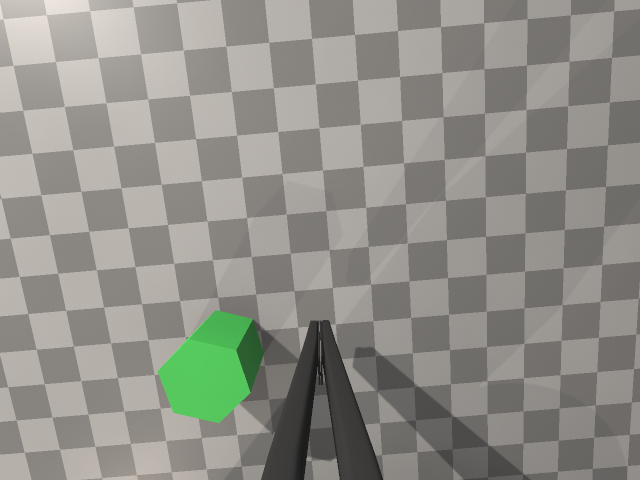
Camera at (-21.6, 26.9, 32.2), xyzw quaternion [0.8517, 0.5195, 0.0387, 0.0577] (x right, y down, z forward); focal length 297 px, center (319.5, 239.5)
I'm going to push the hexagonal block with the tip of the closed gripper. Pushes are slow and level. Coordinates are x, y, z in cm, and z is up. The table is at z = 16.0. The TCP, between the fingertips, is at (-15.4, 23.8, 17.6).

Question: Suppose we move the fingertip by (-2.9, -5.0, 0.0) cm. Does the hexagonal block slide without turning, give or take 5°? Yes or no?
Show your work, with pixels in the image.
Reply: The push goes from (319, 332) to (208, 327).
In the image, it goes mostly left.
The center of mass is at (217, 361).
The push's line passes above the center of mass.
Pushing left, above the center of mass, turns it counterclockwise.
Answer: No
